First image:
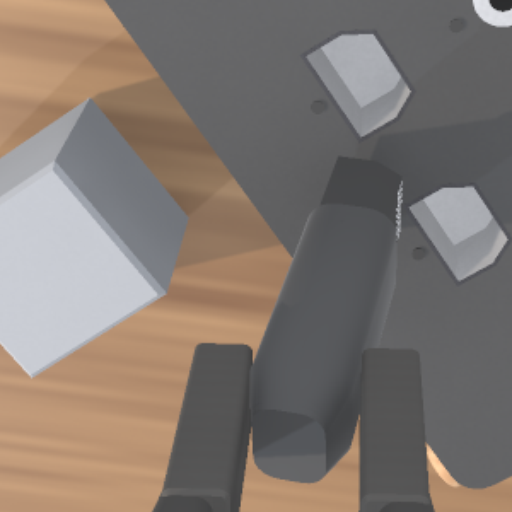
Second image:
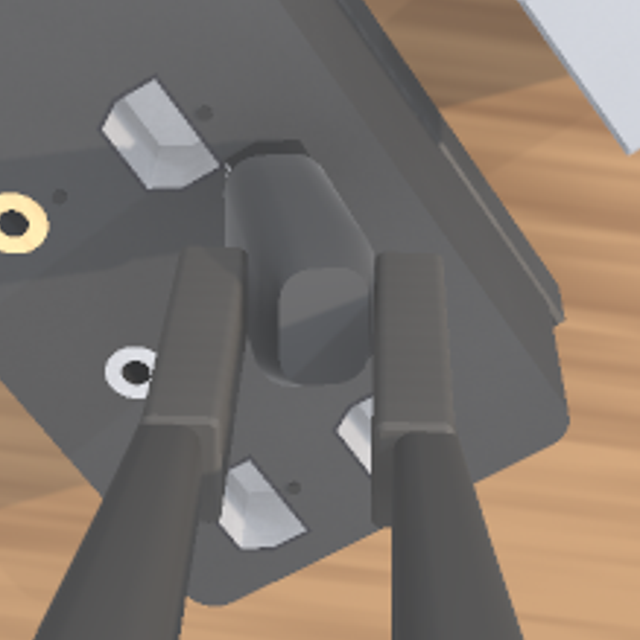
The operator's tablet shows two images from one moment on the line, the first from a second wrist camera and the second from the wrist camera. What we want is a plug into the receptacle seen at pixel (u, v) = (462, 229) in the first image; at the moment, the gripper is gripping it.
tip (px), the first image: [370, 198]
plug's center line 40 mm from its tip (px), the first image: [306, 394]
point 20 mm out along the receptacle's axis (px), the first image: [472, 293]
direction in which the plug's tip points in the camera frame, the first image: [0.21, -0.56, 0.80]
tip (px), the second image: [263, 194]
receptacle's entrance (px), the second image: [156, 141]
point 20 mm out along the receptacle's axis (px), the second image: [133, 218]
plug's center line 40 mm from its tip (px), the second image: [310, 297]
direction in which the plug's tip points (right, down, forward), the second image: [-0.20, -0.14, 0.97]
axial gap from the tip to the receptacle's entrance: 3 mm
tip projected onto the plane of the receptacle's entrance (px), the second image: [264, 184]
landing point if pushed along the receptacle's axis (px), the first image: [370, 190]
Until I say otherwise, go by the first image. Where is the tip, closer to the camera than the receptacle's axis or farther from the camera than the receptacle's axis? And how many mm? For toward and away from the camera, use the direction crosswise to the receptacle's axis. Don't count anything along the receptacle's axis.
closer, 8 mm
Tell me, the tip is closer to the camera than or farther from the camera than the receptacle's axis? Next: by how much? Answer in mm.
closer, 8 mm
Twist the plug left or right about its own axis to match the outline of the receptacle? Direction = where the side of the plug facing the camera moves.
left
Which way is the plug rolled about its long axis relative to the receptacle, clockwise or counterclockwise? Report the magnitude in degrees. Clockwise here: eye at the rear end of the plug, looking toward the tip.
clockwise, 34.0°
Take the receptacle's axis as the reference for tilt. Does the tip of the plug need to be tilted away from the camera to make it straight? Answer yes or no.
yes
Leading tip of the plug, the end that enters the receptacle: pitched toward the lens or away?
Toward the lens
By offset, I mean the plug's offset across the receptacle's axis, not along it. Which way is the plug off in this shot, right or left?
It's off to the left.
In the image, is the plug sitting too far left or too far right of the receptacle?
Left
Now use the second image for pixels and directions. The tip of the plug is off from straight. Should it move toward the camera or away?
toward
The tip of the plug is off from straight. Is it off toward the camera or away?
away
